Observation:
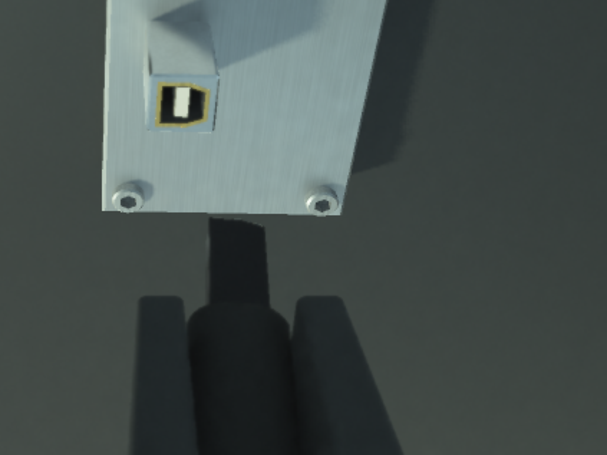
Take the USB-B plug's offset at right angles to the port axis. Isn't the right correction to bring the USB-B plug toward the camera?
No

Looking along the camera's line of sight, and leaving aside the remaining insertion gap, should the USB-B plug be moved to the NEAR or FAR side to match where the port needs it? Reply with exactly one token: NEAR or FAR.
FAR

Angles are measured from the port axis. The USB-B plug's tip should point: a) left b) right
a

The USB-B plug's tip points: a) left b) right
b

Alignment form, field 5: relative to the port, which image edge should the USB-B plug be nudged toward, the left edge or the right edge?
Left edge

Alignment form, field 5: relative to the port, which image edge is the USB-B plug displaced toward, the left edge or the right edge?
Right edge

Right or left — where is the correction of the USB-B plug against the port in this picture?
Left

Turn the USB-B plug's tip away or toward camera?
away
